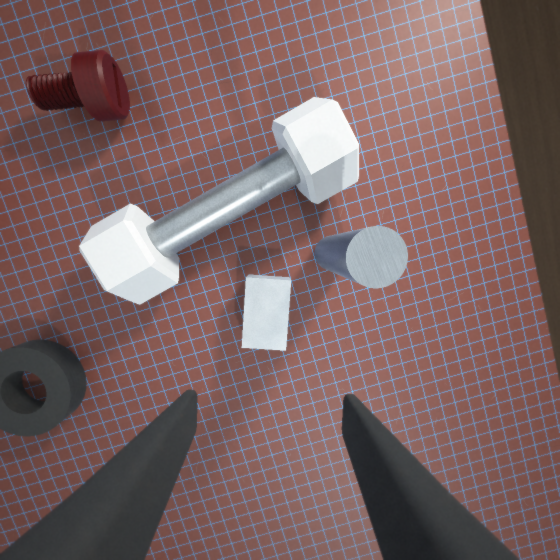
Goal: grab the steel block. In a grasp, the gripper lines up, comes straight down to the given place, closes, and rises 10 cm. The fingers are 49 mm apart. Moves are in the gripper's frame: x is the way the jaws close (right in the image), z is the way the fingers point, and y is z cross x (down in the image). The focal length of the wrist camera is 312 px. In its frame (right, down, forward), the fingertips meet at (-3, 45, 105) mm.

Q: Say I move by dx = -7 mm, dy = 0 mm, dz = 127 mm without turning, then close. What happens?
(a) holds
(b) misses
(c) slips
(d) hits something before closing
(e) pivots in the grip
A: a

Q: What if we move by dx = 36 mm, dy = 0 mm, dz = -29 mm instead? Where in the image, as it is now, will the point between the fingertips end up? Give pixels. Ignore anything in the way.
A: (415, 477)

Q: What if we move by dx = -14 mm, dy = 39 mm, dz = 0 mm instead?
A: (226, 517)
